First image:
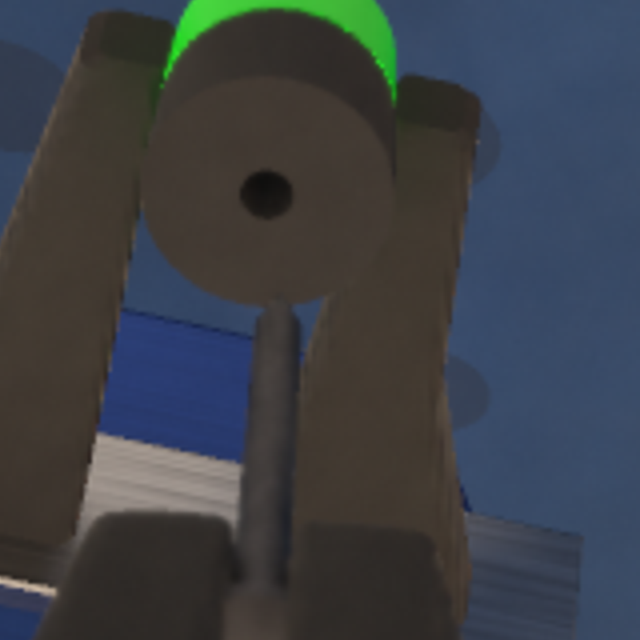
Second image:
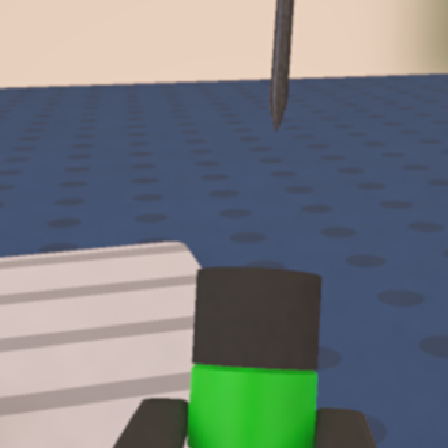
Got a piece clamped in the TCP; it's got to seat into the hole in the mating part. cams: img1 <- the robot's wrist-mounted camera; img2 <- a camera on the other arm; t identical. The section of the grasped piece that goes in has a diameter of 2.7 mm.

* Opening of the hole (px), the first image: (266, 194)
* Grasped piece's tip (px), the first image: (280, 296)
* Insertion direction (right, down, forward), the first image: [0.08, -0.44, 0.90]
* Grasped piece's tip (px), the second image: (276, 130)
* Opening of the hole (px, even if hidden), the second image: (259, 274)
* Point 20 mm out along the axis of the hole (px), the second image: (267, 128)
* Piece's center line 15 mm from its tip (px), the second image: (283, 27)
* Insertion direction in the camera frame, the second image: [-0.06, 1.00, -0.05]
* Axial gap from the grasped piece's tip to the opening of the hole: 20.8 mm
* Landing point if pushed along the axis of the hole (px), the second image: (268, 277)
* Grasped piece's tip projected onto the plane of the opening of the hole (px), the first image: (296, 148)
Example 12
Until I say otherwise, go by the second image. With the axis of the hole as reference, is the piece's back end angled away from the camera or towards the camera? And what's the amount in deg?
Away, 1°
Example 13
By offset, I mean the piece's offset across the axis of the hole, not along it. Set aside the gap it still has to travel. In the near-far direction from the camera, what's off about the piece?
It's too far from the camera.
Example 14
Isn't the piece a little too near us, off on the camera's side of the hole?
No
